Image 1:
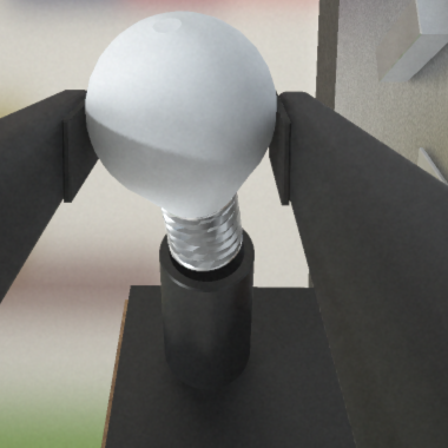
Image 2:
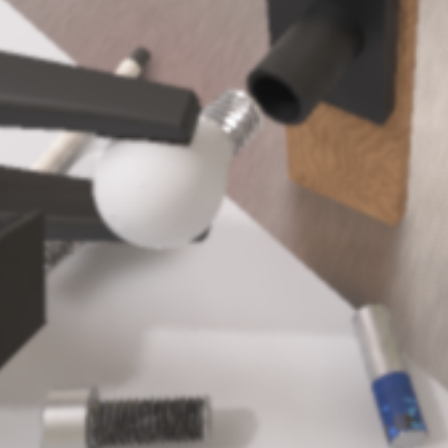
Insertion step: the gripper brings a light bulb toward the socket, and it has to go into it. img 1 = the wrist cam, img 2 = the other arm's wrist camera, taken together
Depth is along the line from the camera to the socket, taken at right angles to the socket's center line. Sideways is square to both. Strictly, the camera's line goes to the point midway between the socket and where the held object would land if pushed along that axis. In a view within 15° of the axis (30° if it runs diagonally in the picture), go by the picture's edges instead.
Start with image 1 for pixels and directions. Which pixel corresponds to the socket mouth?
[206, 249]
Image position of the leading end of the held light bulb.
[206, 240]
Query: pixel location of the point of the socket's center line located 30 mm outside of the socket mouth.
[206, 152]
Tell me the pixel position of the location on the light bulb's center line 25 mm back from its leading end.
[191, 158]
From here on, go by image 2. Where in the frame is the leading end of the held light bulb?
[242, 111]
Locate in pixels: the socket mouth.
[276, 98]
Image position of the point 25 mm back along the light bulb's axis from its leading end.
[191, 156]
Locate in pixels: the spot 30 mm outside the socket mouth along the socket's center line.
[221, 162]
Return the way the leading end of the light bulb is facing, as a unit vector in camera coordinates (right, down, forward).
[0.53, -0.52, 0.68]
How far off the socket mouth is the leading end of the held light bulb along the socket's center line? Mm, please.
9.7 mm
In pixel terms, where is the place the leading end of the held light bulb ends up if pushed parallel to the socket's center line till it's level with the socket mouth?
[259, 92]
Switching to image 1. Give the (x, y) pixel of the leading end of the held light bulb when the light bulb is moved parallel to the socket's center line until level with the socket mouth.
[206, 270]
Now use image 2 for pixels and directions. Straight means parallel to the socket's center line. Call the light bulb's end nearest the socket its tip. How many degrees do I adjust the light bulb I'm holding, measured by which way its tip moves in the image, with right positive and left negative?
-6°
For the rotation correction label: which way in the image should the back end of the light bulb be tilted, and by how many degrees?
Right, 6°
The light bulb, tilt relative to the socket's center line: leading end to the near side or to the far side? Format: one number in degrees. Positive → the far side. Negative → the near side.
5
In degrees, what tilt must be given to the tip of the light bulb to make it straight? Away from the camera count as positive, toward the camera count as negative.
-5°
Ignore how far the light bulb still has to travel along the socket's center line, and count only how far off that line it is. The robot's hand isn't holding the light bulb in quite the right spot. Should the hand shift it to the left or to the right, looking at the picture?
It should shift it to the right.
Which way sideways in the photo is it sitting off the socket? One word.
left
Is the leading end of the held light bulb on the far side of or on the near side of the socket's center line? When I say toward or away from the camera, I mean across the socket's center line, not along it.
Far side
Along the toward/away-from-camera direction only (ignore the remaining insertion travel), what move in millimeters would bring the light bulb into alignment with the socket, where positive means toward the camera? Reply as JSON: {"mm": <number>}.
{"mm": 3.1}
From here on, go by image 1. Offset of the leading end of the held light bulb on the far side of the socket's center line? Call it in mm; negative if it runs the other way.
-6.1
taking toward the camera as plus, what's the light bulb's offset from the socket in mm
+6.1 mm
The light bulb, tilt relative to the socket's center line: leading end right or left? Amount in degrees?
Right, 7 degrees
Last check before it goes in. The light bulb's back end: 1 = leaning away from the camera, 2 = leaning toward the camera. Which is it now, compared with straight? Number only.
2
